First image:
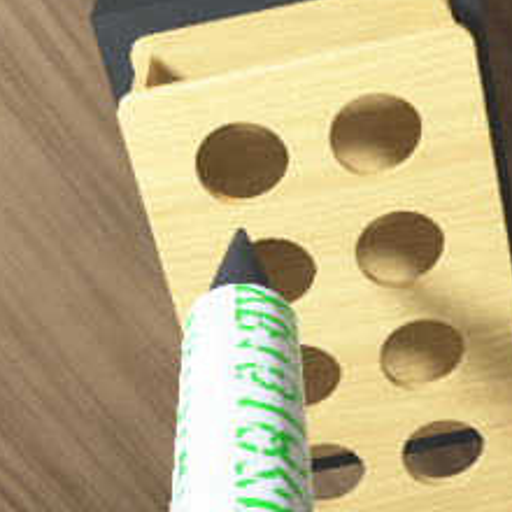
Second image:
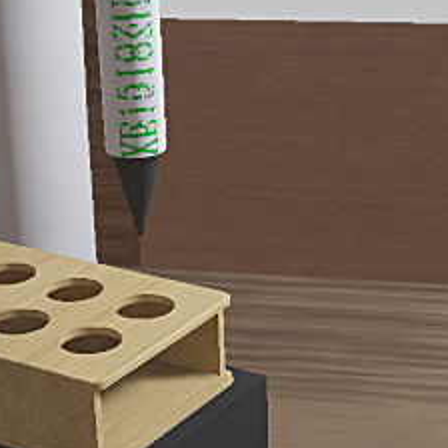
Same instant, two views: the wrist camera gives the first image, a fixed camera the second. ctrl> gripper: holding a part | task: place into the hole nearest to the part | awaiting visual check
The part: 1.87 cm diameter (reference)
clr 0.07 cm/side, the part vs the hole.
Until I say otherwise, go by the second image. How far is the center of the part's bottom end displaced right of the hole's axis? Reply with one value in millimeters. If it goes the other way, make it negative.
0
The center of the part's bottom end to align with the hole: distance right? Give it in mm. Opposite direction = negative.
0
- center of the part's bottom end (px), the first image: (240, 231)
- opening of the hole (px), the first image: (242, 164)
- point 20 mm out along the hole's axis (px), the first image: (242, 217)
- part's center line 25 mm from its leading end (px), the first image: (241, 318)
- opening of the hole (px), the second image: (144, 306)
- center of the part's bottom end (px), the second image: (140, 234)
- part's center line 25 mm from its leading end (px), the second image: (136, 158)
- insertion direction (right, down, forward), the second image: [0.05, 0.88, 0.47]
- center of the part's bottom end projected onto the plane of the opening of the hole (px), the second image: (145, 306)
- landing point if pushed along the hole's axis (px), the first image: (240, 164)
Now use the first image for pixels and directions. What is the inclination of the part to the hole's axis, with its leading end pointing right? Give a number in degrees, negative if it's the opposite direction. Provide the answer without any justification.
0
